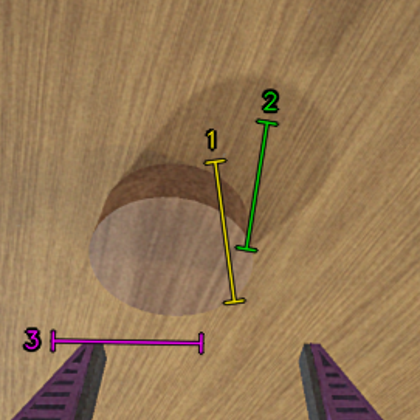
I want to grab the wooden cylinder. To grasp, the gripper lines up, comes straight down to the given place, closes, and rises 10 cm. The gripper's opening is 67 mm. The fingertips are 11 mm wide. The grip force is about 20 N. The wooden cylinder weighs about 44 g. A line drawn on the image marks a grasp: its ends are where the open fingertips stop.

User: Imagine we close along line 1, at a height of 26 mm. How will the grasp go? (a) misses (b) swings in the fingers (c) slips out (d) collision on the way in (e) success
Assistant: a
